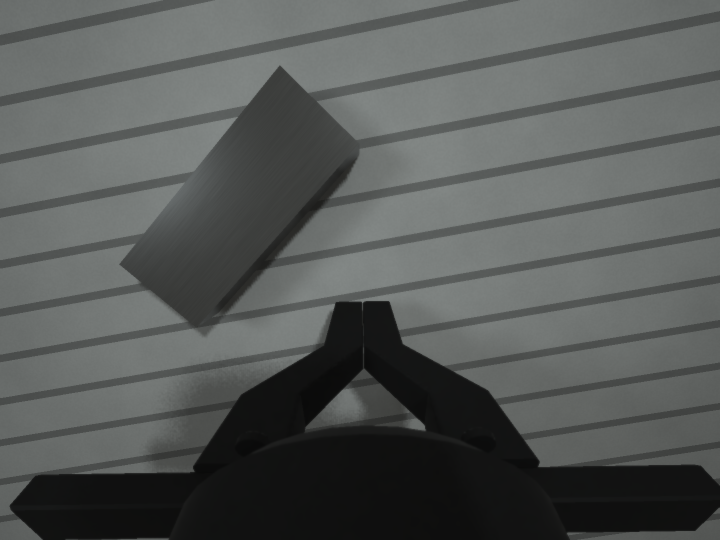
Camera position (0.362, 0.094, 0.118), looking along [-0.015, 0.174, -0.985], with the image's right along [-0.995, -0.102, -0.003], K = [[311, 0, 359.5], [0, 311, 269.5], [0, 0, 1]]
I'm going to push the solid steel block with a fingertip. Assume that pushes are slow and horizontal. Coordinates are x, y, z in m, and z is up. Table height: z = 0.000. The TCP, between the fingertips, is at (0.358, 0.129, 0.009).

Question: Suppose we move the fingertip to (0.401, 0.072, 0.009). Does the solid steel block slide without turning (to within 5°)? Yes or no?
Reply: No

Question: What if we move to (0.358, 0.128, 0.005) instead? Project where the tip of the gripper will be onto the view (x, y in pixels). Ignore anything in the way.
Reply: (363, 308)
